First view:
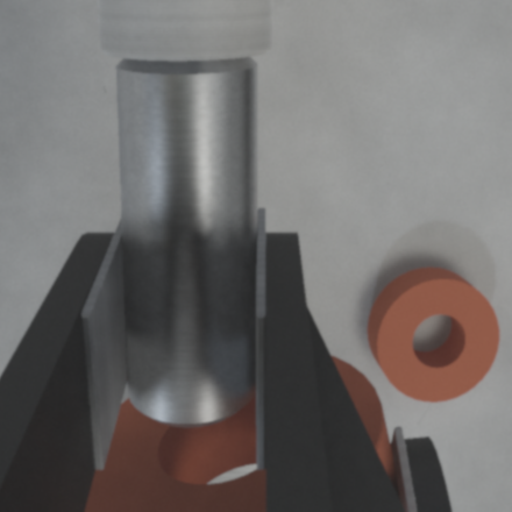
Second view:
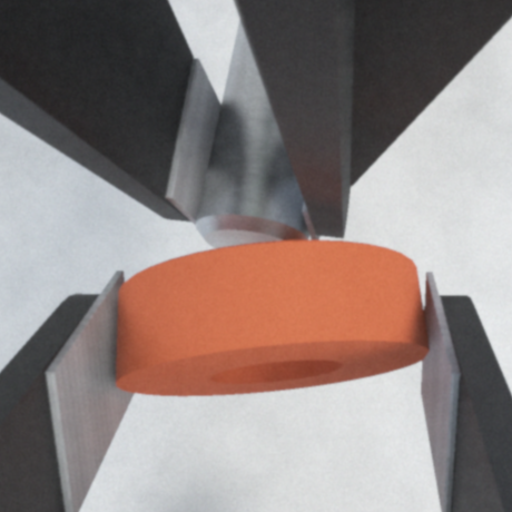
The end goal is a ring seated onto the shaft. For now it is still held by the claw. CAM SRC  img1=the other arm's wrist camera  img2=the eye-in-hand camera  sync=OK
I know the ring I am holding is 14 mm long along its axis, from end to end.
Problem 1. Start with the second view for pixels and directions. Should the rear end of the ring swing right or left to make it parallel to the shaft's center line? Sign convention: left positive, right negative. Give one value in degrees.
13
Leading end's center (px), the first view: (225, 433)
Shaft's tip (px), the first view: (193, 395)
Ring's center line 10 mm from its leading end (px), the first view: (239, 488)
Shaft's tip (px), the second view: (250, 245)
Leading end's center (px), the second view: (271, 287)
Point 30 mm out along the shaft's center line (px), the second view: (218, 425)
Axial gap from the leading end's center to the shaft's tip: 7 mm
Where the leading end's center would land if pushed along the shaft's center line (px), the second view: (277, 249)
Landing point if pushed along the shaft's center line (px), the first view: (225, 394)
